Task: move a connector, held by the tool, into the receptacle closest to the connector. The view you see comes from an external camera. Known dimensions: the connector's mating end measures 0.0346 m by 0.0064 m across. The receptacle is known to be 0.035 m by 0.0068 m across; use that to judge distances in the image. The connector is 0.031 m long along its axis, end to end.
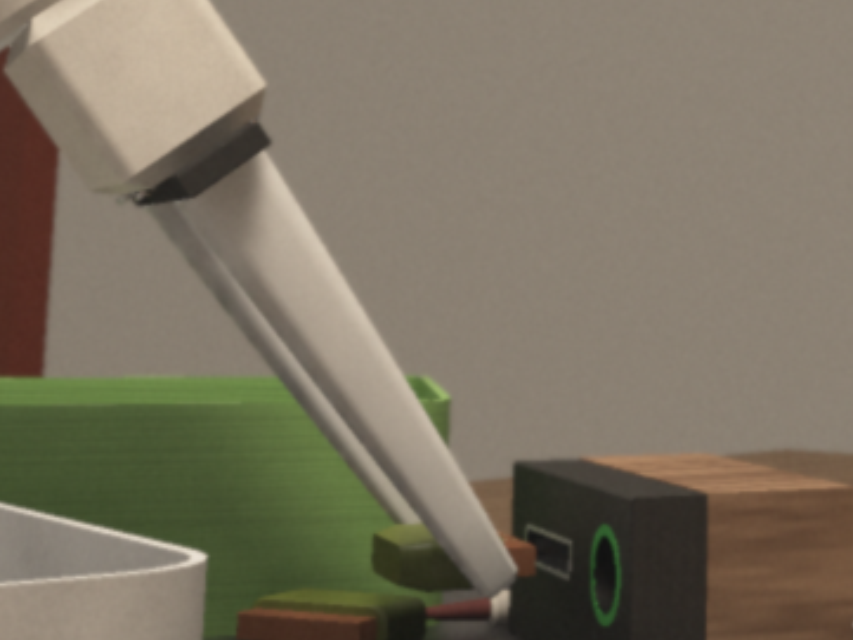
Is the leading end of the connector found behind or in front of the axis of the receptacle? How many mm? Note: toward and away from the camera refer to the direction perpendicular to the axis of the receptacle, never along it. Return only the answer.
in front, 0.1 mm
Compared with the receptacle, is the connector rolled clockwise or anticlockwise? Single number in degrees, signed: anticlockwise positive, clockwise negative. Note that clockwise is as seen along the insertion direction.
0.0
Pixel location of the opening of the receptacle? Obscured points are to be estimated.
x=547, y=551
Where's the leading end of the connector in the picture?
x=515, y=551
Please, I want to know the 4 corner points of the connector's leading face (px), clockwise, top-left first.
x=496, y=529, x=536, y=546, x=535, y=575, x=495, y=557
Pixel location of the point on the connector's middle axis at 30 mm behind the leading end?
x=389, y=558
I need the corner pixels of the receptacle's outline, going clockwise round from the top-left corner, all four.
x=527, y=528, x=569, y=544, x=568, y=575, x=526, y=557
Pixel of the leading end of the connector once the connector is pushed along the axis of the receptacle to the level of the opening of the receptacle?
x=547, y=550
